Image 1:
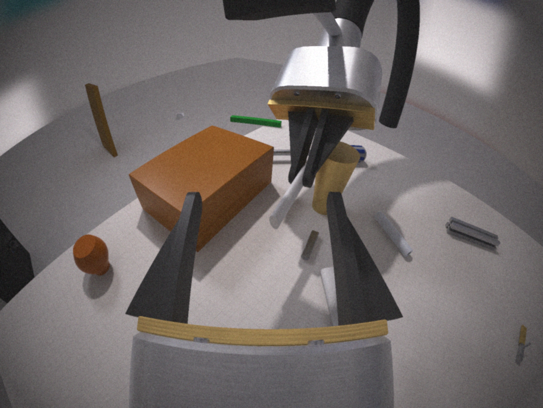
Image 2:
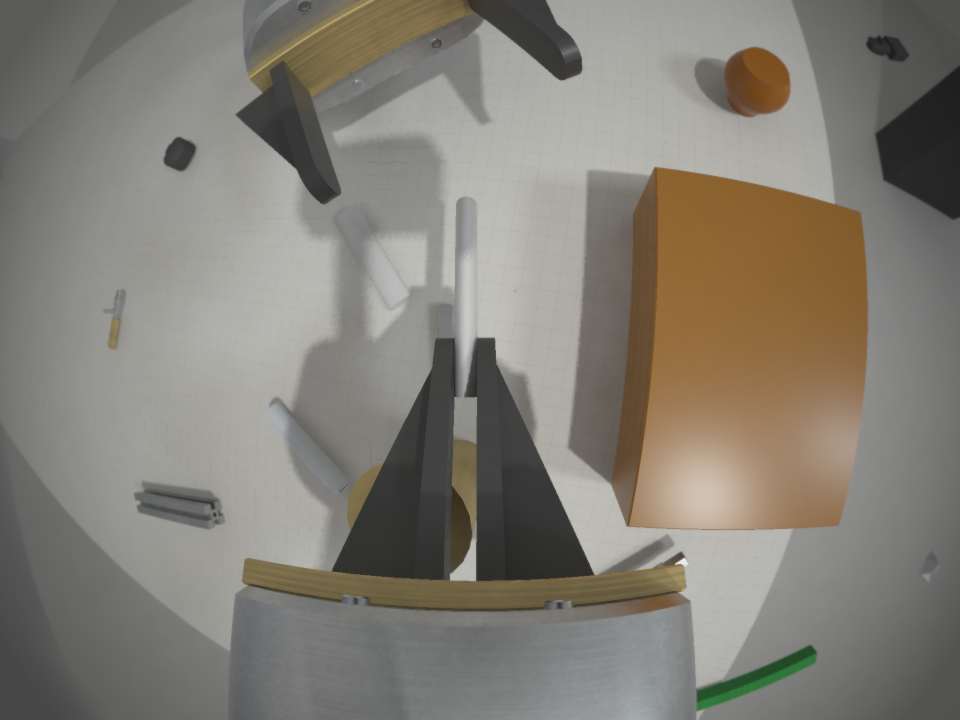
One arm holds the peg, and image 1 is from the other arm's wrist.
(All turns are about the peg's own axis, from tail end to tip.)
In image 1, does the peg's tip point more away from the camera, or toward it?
Toward

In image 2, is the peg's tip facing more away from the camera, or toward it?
Away

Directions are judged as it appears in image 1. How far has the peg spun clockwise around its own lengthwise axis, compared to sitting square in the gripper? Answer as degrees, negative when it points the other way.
0.0
